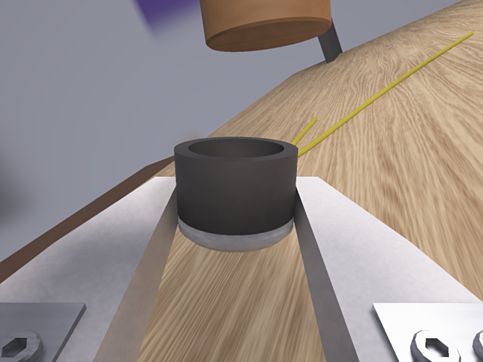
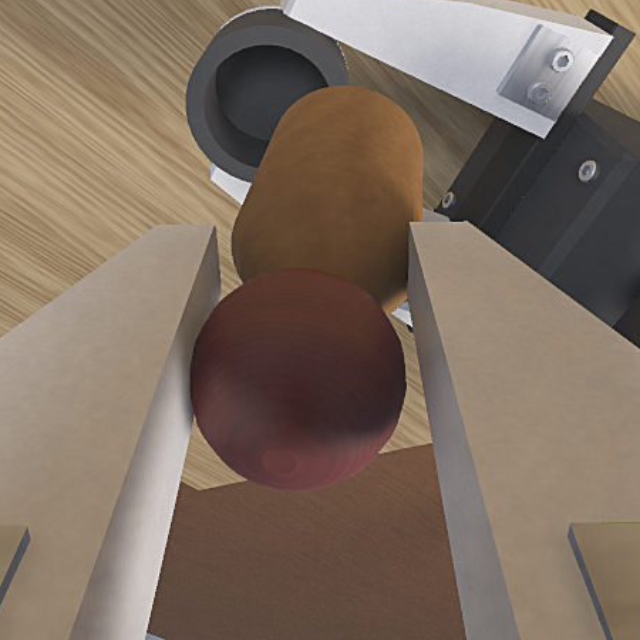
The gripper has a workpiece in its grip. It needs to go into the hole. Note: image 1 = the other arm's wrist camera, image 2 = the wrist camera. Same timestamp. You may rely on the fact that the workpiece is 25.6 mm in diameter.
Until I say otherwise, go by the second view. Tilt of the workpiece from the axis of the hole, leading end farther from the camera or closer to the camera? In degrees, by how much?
6° closer
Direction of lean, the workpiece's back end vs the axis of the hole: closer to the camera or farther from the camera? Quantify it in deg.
6° farther
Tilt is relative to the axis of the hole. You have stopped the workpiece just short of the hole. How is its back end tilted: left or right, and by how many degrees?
Left, 7°
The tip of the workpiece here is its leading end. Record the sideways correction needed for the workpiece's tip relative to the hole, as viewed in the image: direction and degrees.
Left, 7°
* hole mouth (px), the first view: [236, 146]
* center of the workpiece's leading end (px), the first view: [267, 38]
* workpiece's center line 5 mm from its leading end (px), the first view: [265, 12]
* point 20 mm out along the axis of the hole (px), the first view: [236, 69]
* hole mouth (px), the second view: [268, 109]
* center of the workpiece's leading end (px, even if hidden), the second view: [346, 155]
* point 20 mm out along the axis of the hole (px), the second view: [260, 144]
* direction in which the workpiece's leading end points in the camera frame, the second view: [0.13, -0.50, 0.85]
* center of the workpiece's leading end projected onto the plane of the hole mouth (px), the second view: [343, 110]
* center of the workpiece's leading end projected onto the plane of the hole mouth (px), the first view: [263, 158]
